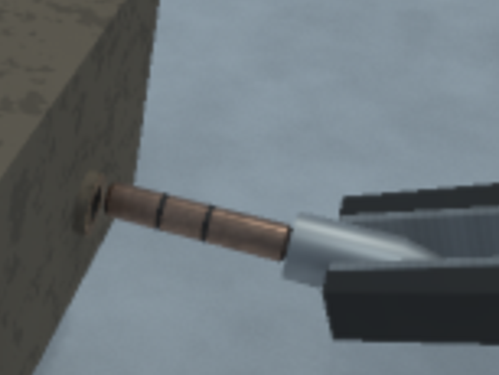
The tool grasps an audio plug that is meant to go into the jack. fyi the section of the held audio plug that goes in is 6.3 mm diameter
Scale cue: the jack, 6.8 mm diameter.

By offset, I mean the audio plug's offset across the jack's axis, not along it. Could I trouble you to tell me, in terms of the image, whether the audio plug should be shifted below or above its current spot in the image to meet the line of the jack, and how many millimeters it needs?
Below, 2 mm
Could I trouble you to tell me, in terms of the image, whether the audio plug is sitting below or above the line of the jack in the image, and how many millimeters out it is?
Above, 2 mm
